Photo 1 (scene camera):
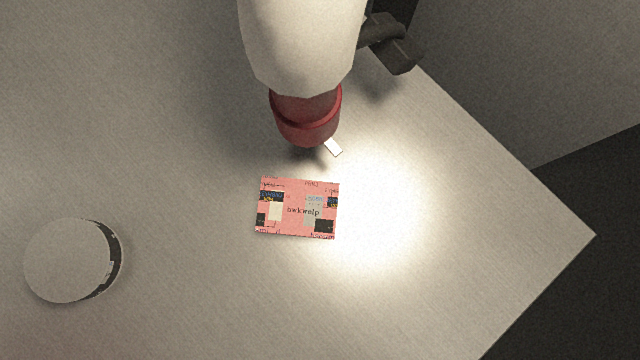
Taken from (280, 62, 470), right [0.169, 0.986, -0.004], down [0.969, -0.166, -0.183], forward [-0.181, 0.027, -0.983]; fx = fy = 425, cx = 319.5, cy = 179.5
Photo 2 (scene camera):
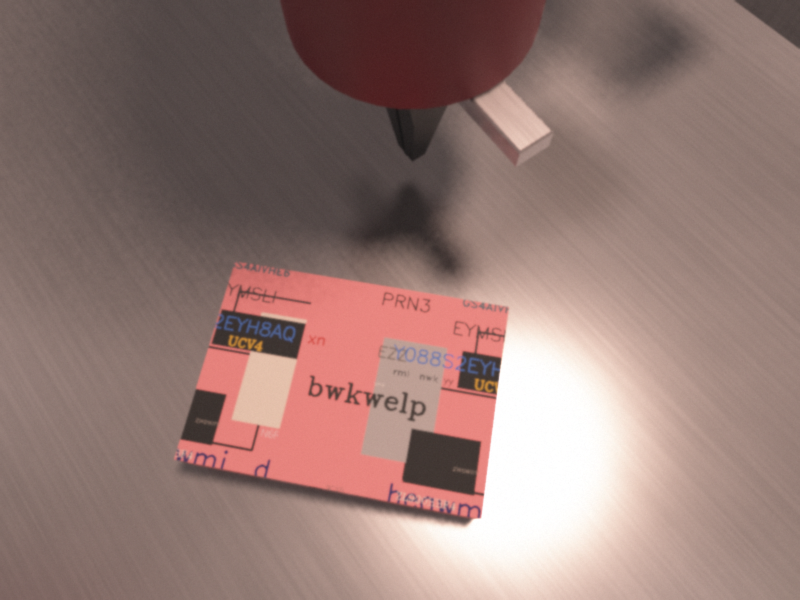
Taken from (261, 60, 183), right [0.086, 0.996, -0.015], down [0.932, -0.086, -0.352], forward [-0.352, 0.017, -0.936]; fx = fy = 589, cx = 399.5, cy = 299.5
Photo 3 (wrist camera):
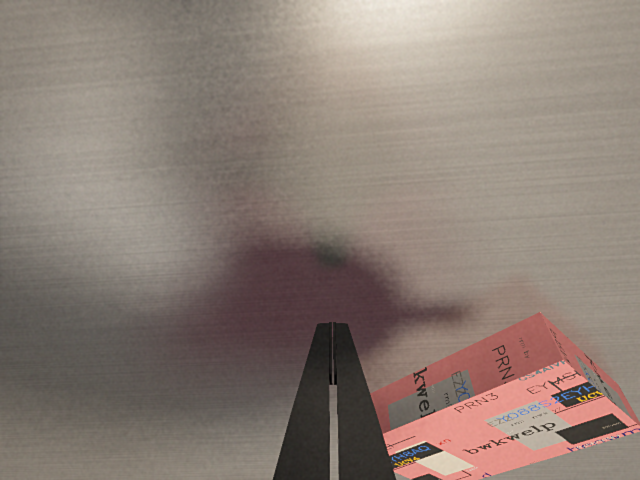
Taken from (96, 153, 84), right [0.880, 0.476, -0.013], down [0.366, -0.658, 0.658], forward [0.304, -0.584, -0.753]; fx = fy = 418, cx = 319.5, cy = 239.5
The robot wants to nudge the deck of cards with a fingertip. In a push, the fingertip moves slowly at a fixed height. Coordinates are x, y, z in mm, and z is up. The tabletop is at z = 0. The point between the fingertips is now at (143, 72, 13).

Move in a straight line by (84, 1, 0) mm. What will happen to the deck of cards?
It slides, and turns clockwise by about 35° (seen from above).

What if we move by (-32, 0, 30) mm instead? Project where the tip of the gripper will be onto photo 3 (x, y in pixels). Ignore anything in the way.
(193, 401)

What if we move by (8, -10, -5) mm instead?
(340, 340)

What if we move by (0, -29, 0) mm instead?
(287, 376)
